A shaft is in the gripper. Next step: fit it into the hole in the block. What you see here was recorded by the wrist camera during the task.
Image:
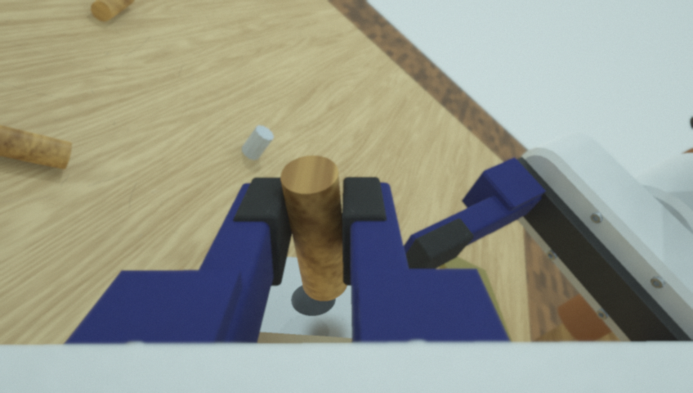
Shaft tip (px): (325, 281)
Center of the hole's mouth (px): (313, 298)
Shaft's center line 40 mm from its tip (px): (312, 191)
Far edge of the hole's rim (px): (312, 282)
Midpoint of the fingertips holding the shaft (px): (316, 208)
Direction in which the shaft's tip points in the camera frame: [0.06, 0.72, 0.69]
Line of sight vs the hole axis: 43°
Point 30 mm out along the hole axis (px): (309, 231)
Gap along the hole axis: 12.9 mm
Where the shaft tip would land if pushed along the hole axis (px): (326, 308)
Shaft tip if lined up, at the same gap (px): (311, 271)
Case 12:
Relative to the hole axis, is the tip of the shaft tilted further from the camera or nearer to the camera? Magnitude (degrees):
Further, 8°
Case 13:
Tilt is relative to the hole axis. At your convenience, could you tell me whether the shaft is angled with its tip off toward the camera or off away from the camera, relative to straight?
Away
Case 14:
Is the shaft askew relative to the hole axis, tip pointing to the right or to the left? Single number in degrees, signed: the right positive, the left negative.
+4
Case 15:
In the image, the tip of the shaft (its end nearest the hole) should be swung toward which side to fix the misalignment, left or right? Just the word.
left
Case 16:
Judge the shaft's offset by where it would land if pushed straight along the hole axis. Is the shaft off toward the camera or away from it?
toward
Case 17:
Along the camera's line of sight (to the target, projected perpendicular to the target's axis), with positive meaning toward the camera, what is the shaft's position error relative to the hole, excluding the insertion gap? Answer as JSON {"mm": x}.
{"mm": 4.9}
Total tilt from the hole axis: 9°
